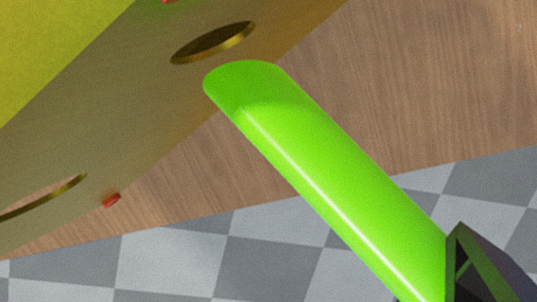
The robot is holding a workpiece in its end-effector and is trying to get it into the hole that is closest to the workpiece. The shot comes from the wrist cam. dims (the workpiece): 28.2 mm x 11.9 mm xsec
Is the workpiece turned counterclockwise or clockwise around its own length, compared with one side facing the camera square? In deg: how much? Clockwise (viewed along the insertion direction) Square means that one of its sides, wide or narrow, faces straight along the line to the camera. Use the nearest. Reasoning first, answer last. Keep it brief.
Across its tip, its midline runs from x=232, y=103 to x=264, y=61
Square to the camera, that would run from x=227, y=101 to x=268, y=64
So it's rolled about 21° counterclockwise
Answer: Counterclockwise, 21°
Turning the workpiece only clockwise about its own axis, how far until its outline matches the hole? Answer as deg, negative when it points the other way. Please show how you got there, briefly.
Across its tip, its midline runs from x=232, y=103 to x=264, y=61
Matched to the hole, that would run from x=233, y=103 to x=262, y=61
So it's rolled about 4° clockwise
Answer: -4
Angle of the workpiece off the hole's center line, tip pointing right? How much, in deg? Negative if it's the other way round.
-5
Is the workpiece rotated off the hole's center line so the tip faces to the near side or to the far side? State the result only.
Far side
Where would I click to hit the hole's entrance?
x=216, y=42
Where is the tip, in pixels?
x=247, y=82
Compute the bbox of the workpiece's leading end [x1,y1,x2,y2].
[203, 60, 286, 104]
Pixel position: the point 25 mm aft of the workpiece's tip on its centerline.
x=324, y=161
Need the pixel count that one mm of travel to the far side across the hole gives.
1.0
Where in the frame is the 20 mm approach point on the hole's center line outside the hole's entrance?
x=273, y=115
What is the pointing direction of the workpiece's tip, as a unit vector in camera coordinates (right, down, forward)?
[-0.70, -0.66, 0.28]
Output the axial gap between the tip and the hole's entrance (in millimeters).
11.3 mm
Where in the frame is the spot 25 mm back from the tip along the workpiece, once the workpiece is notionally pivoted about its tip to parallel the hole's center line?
x=319, y=175
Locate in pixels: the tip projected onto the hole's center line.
x=248, y=84
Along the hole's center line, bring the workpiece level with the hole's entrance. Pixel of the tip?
x=215, y=40
